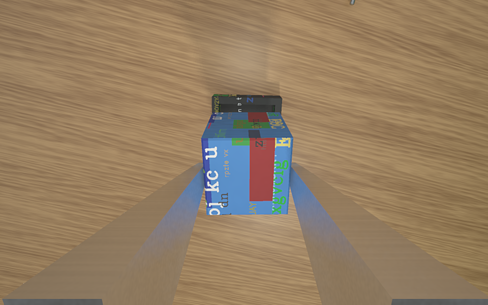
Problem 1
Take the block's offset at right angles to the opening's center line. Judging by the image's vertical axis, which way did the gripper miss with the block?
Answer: Up

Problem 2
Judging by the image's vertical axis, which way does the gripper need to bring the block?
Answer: Down

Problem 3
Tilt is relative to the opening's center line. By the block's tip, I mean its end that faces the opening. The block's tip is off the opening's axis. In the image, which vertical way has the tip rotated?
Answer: Up
